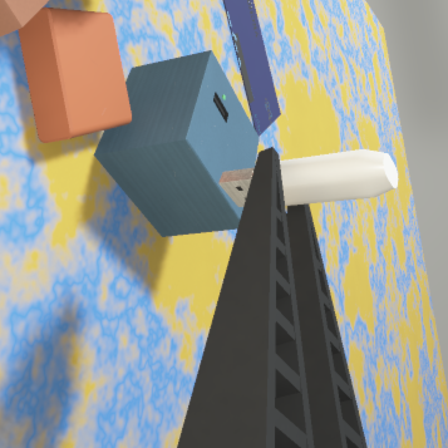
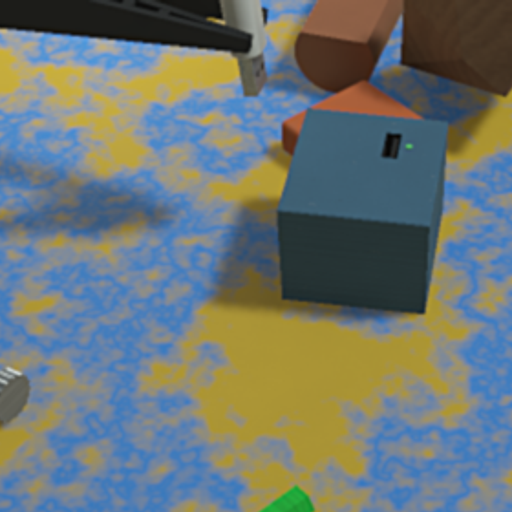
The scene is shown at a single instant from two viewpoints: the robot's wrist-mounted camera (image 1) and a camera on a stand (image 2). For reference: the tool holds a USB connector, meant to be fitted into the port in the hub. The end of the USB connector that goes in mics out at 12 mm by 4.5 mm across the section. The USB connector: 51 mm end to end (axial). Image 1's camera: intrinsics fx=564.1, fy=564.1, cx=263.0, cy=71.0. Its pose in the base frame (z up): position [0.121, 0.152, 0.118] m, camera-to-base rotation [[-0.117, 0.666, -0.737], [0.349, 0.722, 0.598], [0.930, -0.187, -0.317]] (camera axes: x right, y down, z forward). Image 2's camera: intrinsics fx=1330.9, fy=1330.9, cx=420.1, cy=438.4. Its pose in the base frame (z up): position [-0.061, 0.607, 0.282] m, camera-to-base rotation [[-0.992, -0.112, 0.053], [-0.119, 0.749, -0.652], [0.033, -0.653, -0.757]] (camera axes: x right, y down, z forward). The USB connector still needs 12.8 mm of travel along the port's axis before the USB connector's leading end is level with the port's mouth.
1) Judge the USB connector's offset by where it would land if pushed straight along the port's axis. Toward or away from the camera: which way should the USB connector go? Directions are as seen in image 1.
Away from the camera

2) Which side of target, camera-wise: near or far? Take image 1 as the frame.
Near.

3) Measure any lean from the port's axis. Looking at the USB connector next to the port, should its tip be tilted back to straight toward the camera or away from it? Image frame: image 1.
Its tip should be tilted back toward the camera.

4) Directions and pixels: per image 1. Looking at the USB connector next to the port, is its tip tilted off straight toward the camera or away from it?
Its tip is tilted off away from the camera.

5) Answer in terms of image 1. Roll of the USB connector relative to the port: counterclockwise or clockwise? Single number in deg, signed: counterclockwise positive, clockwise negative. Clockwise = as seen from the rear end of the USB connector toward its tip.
-2
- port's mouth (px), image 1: x=221, y=107
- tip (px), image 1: x=230, y=189
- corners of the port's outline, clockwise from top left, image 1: x=215, y=90, x=228, y=114, x=226, y=123, x=212, y=100
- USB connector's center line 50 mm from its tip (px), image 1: x=388, y=171
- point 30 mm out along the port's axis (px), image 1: x=298, y=93
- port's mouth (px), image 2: x=391, y=145
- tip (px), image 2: x=255, y=88
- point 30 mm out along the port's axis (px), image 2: x=393, y=59
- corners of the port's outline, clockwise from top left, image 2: x=386, y=132, x=402, y=134, x=397, y=159, x=380, y=157
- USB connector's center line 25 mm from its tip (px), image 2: x=241, y=6
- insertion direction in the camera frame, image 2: [-0.03, 0.65, 0.76]
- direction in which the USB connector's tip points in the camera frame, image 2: [0.09, 0.77, 0.63]
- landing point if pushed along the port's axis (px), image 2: x=258, y=123
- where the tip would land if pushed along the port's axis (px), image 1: x=192, y=194

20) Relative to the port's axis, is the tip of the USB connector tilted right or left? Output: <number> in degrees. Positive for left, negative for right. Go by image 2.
-6

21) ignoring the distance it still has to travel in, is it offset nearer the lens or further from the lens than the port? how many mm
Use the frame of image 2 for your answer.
further from the lens, 11.6 mm

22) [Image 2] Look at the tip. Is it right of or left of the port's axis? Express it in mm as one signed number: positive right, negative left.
-40.2

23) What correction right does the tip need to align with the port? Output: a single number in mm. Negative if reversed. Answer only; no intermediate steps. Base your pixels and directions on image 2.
40.2
